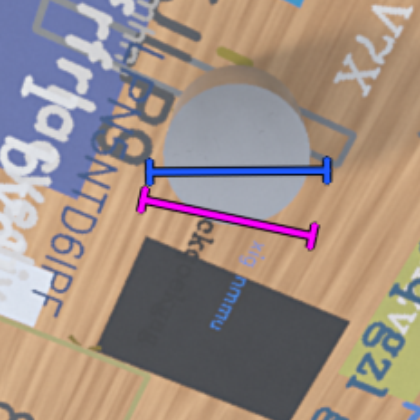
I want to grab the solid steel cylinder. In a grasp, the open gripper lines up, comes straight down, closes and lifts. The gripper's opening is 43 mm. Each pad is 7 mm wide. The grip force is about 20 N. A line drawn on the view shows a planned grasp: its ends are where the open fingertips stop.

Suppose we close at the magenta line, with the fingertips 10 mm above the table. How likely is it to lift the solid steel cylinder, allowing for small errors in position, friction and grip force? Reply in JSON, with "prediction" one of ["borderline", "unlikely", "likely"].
{"prediction": "unlikely"}
